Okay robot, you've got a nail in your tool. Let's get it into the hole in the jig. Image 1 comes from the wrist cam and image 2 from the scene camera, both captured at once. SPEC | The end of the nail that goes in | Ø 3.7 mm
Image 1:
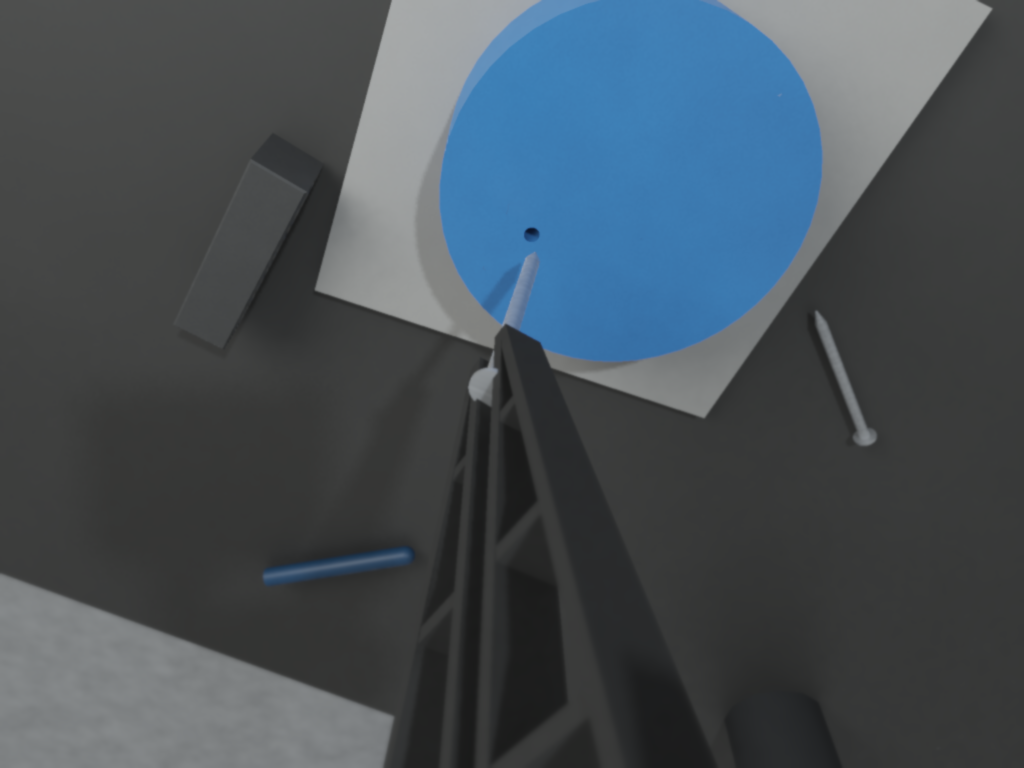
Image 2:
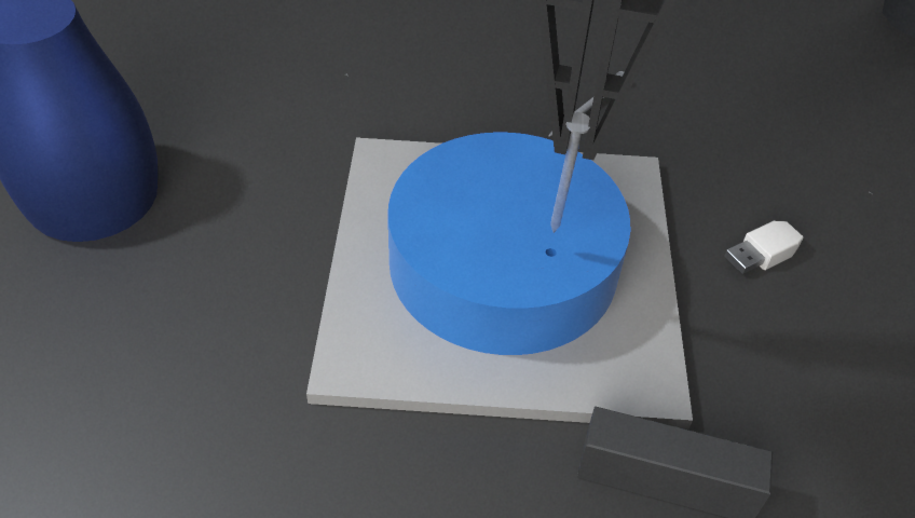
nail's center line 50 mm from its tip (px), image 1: (502, 352)
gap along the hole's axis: 10.8 mm
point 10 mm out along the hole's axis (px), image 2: (554, 234)
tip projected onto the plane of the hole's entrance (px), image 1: (534, 234)
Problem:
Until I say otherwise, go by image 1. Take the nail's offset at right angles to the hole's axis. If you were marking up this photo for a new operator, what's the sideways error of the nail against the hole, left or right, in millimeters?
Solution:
Right, 0.6 mm
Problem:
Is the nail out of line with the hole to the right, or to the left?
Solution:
right
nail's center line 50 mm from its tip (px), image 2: (572, 148)
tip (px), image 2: (553, 232)
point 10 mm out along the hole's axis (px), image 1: (532, 251)
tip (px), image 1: (535, 252)
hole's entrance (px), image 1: (531, 234)
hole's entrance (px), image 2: (550, 252)
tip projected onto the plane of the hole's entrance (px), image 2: (550, 251)
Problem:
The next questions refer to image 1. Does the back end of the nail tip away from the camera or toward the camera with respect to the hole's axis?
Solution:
toward
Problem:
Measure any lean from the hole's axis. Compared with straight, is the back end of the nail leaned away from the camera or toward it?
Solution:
Toward the camera
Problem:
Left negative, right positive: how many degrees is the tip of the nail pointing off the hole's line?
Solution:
9°
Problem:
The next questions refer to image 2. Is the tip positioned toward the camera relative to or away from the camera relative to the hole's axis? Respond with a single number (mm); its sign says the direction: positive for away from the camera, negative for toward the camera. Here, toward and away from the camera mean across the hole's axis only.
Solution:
0.5
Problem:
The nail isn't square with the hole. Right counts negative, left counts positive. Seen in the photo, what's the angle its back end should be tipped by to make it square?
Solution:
2°
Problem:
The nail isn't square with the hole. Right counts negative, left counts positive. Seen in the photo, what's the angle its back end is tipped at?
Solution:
-2°
